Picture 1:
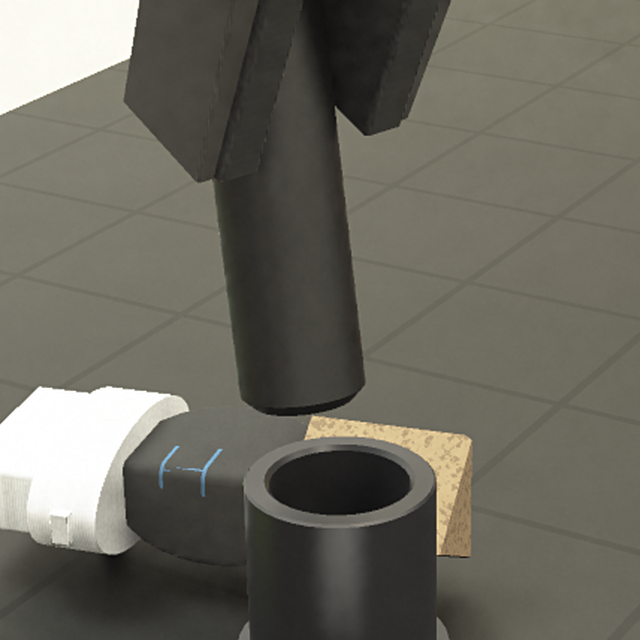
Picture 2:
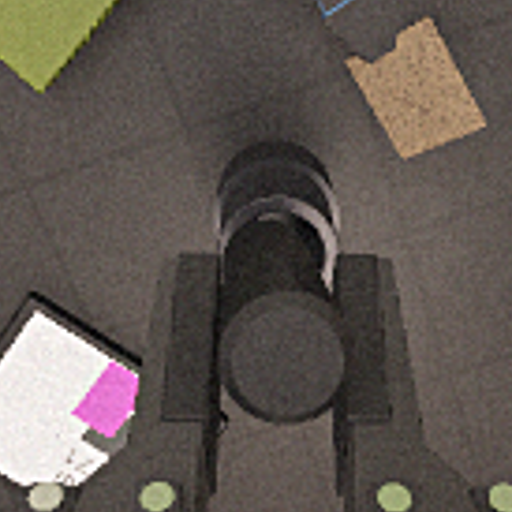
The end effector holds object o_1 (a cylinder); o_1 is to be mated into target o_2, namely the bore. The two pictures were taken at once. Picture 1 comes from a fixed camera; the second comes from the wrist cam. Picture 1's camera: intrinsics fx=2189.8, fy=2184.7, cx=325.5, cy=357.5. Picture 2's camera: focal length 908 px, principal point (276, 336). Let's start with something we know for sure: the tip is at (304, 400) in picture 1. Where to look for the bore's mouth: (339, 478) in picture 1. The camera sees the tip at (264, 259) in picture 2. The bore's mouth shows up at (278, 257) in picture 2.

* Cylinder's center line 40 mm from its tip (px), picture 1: (273, 146)
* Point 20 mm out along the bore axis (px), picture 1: (337, 363)
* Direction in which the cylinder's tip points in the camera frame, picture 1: [0.11, 0.96, 0.27]
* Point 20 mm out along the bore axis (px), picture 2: (280, 287)
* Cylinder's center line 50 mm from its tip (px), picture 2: (275, 306)
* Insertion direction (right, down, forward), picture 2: [-0.02, -0.42, 0.91]
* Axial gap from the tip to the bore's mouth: 13.2 mm
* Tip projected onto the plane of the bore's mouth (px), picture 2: (264, 241)
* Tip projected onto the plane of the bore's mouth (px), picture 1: (306, 476)
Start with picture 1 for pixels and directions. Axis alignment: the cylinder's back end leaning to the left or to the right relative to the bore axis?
Left
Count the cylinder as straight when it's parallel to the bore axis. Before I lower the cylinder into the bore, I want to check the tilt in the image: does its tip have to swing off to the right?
No
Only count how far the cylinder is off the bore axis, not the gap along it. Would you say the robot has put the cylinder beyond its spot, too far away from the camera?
Yes
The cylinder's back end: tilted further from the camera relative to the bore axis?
Yes
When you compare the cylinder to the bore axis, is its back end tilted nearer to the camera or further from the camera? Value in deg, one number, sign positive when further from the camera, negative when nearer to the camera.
9
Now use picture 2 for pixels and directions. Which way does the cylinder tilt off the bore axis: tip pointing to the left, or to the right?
Left
